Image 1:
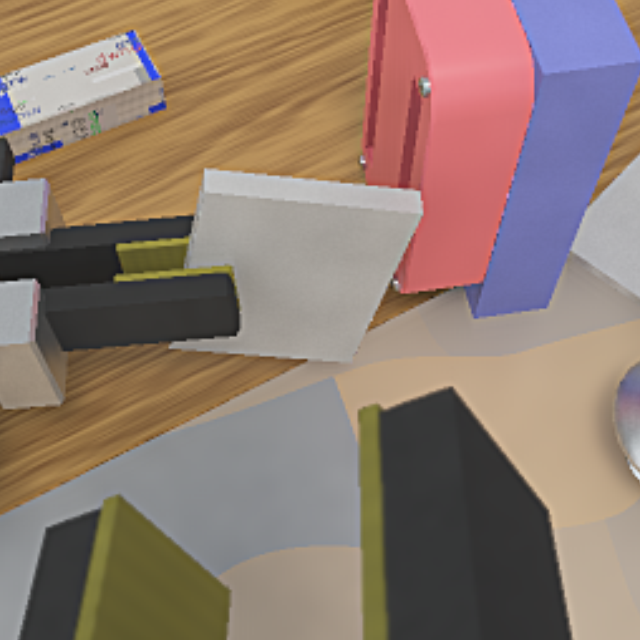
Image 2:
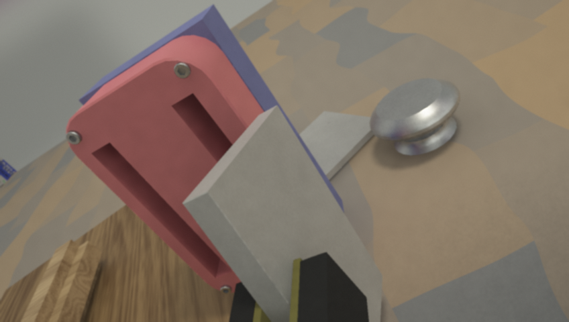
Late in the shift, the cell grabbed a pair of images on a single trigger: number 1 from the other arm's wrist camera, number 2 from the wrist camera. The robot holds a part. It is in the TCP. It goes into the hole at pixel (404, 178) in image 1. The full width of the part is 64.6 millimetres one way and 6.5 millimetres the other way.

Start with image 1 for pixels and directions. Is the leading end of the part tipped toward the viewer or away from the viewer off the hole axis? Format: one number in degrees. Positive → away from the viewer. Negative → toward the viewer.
5

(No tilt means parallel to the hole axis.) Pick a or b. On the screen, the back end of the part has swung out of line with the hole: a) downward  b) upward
b

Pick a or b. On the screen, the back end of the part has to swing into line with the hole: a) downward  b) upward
a

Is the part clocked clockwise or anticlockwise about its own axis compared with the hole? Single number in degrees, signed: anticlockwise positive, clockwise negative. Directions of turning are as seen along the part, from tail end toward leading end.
2

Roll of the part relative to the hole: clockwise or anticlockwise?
Anticlockwise

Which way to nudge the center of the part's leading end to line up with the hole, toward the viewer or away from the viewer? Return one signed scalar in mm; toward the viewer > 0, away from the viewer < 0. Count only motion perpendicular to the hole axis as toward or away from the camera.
-0.6

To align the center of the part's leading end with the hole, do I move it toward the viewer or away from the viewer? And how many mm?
0.6 mm away
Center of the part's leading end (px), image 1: (382, 284)
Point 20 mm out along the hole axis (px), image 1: (323, 189)
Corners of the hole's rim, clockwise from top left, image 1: (413, 74), (422, 101), (397, 263), (390, 239)
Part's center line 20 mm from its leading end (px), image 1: (301, 277)
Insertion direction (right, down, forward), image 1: [0.99, -0.14, 0.05]
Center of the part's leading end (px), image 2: (324, 199)
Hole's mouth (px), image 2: (246, 180)
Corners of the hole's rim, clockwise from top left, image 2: (171, 105), (192, 92), (306, 240), (287, 248)
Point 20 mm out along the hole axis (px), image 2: (239, 222)
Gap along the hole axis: 9.3 mm
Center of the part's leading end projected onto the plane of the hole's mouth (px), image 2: (322, 181)
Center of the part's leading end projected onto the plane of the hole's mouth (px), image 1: (420, 279)

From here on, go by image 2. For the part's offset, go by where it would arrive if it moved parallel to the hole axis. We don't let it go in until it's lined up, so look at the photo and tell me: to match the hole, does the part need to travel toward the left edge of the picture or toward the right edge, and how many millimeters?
Toward the left edge, 24.7 mm

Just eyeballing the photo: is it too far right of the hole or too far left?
It's too far right.

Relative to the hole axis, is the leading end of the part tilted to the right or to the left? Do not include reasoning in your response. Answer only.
Right

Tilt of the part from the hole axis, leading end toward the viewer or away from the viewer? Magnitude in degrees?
6 degrees away
